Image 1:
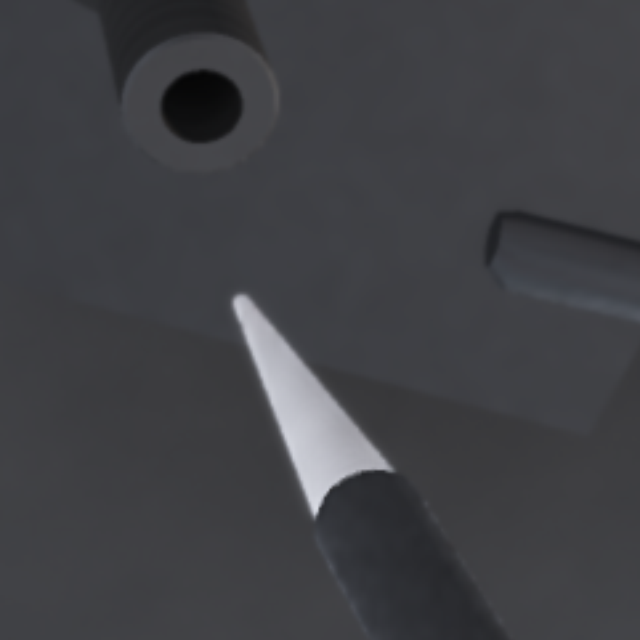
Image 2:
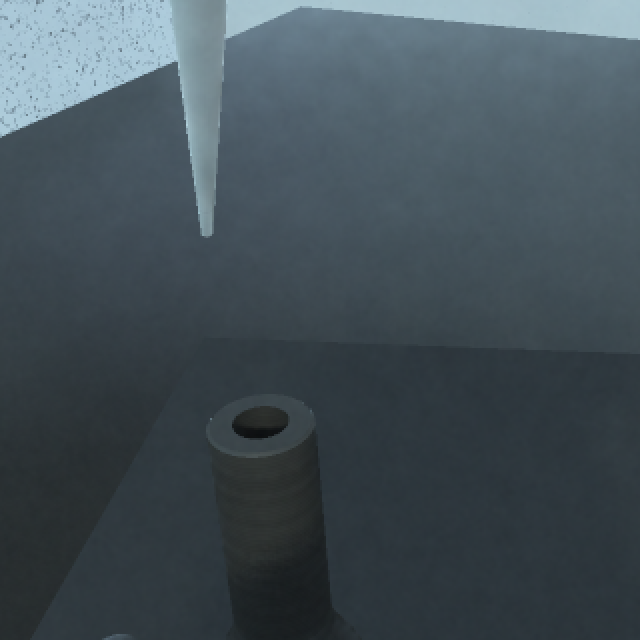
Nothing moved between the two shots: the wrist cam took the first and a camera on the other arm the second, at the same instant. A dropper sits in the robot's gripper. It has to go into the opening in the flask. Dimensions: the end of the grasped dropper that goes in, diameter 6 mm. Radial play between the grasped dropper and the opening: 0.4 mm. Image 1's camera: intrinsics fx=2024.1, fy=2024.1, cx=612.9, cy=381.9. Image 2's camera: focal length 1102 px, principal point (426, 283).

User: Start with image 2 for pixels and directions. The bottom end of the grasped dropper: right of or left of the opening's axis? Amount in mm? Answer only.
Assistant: left, 3.4 mm

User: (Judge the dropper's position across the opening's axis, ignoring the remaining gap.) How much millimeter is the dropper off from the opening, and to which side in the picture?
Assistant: 3.4 mm to the left

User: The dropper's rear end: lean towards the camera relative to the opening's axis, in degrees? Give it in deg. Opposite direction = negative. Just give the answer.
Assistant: +6

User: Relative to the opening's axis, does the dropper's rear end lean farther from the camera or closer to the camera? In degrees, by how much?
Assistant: closer, 6°
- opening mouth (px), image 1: (201, 106)
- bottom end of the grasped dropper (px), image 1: (241, 301)
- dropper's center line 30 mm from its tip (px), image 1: (368, 517)
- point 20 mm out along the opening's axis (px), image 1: (237, 227)
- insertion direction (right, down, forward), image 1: [-0.29, -0.56, 0.78]
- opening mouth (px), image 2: (260, 422)
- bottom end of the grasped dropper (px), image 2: (206, 233)
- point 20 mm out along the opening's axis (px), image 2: (243, 273)
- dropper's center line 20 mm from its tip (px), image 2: (200, 59)
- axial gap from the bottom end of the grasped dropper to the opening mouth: 25.1 mm
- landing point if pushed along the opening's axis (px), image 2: (232, 424)
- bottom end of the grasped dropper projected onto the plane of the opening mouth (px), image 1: (196, 143)

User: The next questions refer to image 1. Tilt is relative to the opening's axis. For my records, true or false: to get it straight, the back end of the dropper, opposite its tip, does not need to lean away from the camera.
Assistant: False

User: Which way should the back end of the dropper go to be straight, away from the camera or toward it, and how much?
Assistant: Away from the camera, 3 degrees.

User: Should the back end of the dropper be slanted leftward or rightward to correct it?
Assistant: It should be slanted leftward.

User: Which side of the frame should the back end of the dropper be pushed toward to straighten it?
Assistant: Left
